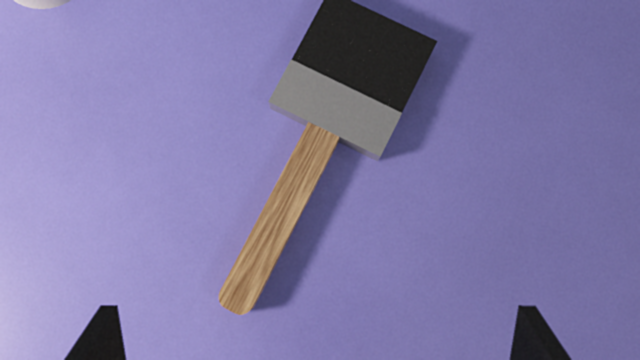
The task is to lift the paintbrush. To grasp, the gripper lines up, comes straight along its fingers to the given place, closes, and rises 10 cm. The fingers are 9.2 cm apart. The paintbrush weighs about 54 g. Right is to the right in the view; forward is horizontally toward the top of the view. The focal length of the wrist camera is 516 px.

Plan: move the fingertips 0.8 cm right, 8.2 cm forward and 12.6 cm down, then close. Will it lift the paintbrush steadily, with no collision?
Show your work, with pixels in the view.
Open fingertips: (242, 131) and (425, 131)
Their height above the table: 2.1 cm
Way in: clear.
Between the pads: nothing. They close 0.4 cm short of it.
Answer: No.
